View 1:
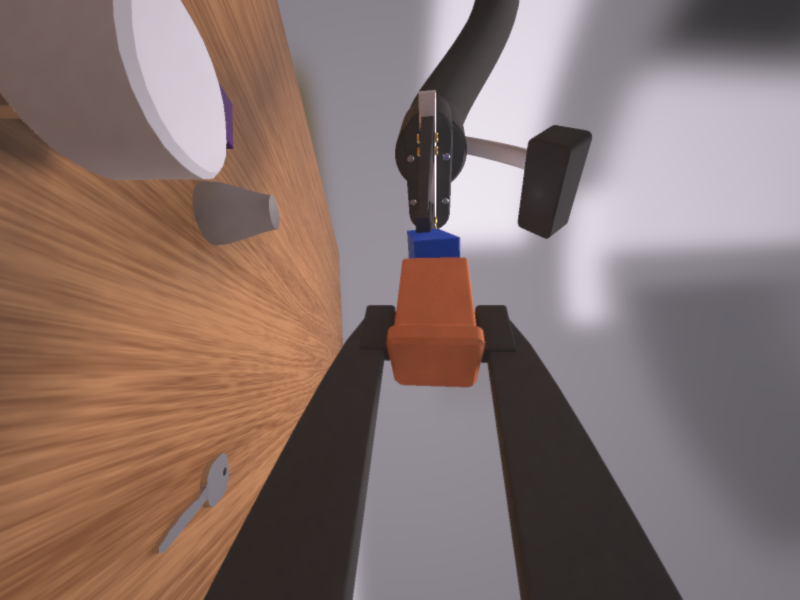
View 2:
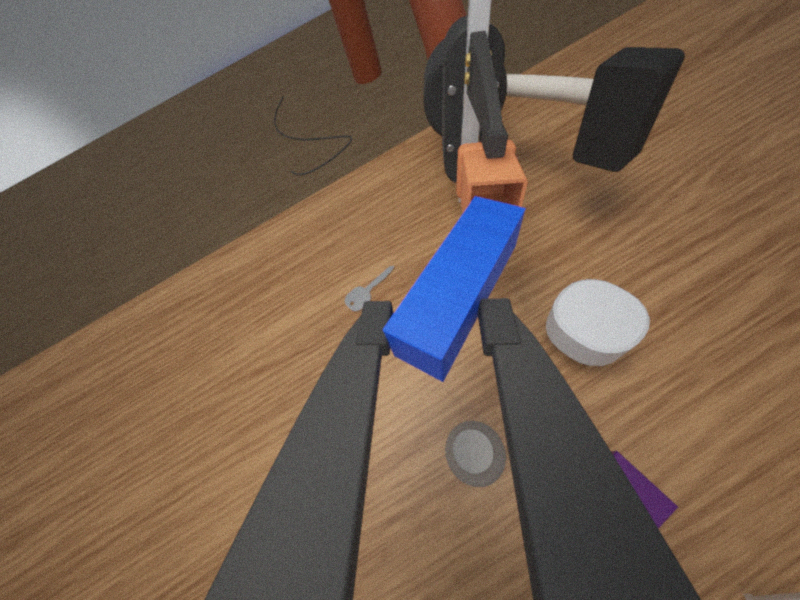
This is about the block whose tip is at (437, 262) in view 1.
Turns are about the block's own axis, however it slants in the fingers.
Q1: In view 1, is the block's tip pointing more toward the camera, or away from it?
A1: Toward
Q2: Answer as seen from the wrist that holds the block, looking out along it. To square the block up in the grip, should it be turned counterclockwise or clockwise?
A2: Clockwise
